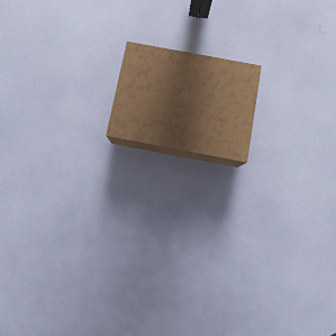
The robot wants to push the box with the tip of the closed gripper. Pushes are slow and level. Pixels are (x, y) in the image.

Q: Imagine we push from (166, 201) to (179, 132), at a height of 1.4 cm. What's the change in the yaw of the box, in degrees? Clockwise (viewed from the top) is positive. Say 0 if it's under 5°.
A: 0
